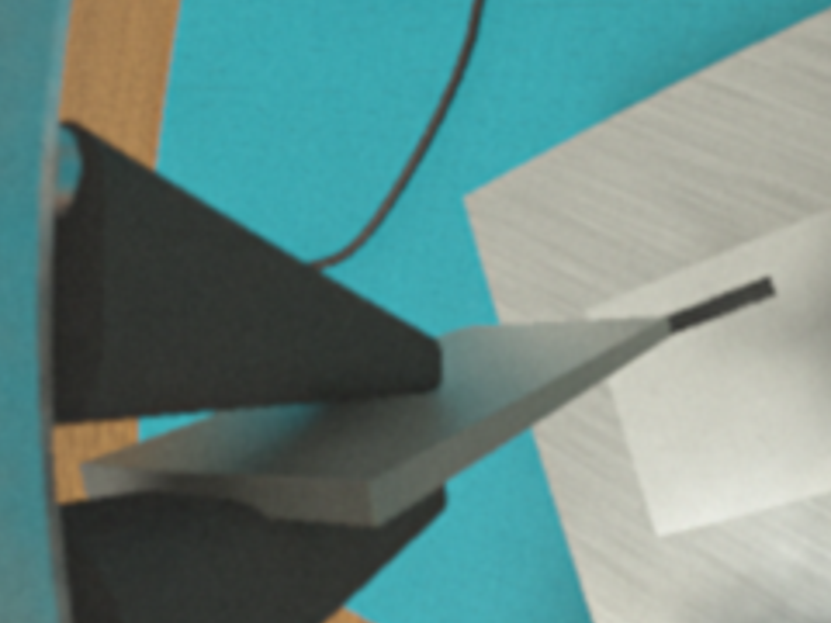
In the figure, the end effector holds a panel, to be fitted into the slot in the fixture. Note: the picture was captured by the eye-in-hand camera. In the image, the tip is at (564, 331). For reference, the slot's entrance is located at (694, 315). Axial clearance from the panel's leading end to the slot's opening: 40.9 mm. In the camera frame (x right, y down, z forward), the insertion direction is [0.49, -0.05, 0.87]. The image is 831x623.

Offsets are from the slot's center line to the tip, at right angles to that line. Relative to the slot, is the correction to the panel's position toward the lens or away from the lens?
Toward the lens

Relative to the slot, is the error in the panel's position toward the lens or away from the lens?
Away from the lens

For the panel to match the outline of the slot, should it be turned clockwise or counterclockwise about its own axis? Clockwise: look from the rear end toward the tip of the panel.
Counterclockwise

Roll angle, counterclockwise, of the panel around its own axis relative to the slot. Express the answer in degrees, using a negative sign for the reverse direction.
-17

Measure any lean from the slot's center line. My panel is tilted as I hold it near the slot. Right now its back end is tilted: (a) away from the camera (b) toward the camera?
b

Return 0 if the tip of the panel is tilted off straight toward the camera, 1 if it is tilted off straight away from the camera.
1

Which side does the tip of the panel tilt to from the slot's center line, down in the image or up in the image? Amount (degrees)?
7° up

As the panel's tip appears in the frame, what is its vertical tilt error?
Tip tilted up

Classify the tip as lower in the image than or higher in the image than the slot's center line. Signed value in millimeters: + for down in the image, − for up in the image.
0.9

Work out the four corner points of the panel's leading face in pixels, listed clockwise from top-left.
(467, 326), (668, 315), (670, 337), (469, 346)

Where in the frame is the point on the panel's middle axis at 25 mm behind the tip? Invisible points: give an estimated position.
(490, 364)

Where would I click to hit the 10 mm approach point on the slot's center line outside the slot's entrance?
(670, 317)

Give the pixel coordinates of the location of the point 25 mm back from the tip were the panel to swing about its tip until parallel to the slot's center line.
(457, 340)

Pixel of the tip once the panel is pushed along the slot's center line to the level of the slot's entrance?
(682, 321)
